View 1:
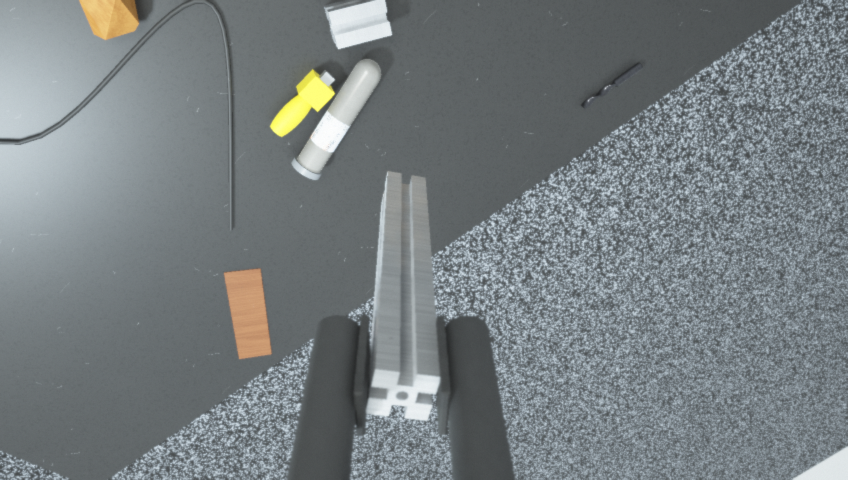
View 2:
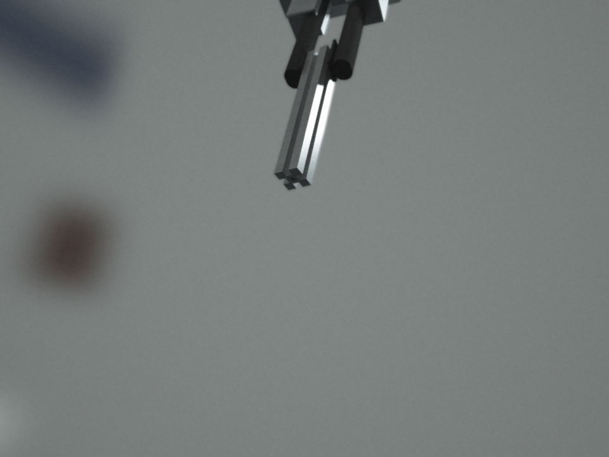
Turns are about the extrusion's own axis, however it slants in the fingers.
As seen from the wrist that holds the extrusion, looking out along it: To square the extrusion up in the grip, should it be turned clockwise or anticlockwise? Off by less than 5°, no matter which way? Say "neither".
anticlockwise

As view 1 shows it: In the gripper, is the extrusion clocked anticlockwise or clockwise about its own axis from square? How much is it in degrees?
clockwise, 10°

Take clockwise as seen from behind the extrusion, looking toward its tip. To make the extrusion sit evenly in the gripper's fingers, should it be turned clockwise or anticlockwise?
anticlockwise

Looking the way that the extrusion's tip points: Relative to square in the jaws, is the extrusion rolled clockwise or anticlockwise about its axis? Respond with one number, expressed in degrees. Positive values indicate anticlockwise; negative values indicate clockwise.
-10
